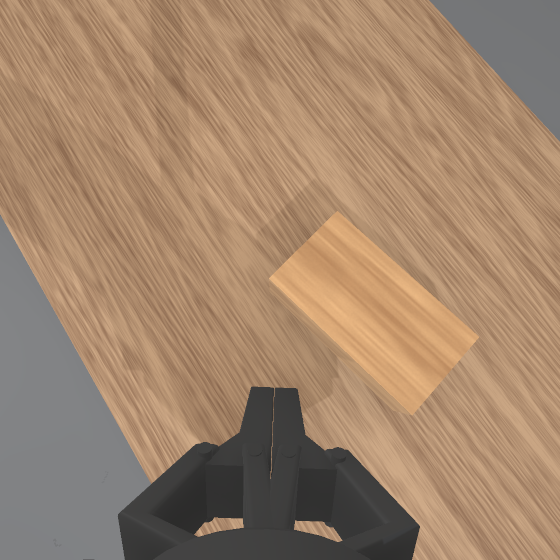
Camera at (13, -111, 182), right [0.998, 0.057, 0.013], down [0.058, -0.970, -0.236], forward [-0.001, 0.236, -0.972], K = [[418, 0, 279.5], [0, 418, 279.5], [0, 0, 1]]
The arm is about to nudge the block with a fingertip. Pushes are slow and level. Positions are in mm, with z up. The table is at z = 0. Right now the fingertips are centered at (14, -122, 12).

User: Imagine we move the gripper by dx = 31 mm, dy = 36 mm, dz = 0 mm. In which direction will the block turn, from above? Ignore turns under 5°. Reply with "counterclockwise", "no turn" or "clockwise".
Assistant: no turn
